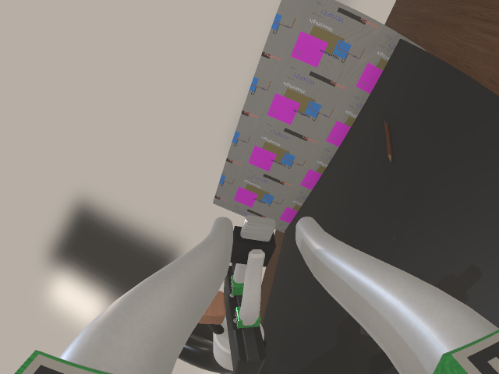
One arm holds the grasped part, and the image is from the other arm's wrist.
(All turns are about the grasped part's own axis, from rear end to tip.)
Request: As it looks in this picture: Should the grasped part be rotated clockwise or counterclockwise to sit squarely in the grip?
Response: counterclockwise
